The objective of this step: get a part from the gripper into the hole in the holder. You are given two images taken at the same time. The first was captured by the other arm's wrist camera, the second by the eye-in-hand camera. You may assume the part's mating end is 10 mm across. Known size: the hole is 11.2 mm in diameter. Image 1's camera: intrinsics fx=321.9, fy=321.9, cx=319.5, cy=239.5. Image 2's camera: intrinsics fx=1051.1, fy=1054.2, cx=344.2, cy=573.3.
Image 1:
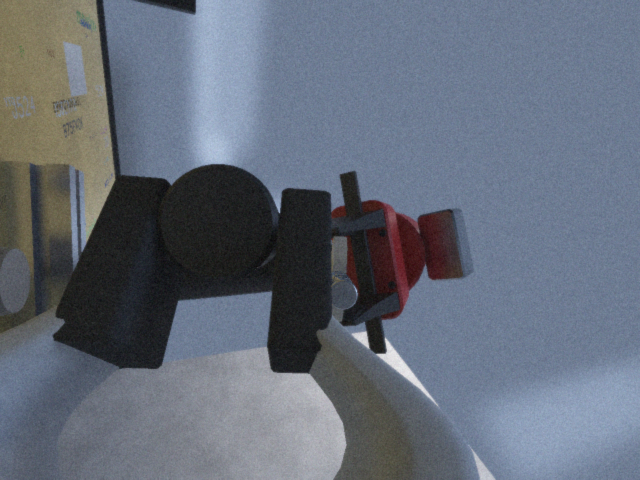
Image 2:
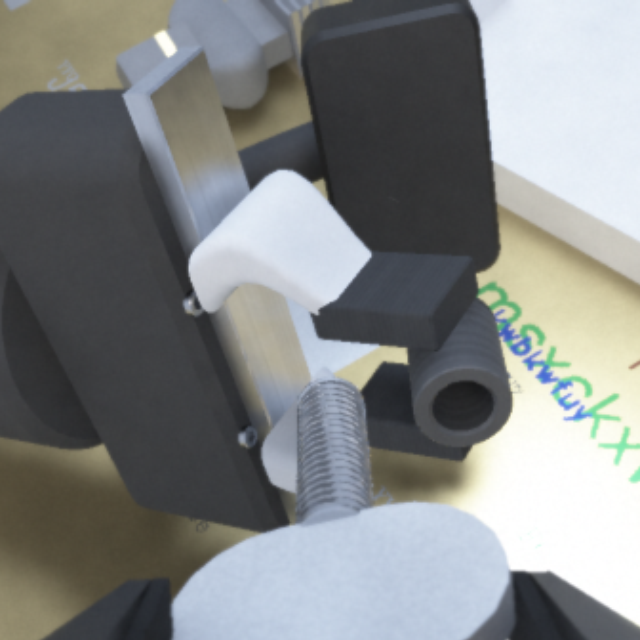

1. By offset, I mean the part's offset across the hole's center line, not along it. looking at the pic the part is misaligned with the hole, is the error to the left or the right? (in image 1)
to the right

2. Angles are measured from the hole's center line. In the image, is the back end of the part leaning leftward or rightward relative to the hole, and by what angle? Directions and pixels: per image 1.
Rightward, 5°

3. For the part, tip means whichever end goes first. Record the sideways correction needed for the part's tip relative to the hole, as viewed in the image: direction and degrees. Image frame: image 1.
Right, 5°

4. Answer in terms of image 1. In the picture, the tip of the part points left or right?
left

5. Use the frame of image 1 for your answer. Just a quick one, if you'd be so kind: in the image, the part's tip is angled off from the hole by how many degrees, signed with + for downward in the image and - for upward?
+2°

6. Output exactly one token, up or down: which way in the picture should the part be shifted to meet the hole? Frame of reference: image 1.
up

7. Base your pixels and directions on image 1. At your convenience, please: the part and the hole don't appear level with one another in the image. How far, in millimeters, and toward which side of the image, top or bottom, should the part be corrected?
Toward the top, 19.4 mm

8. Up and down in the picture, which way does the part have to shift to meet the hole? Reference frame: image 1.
Up
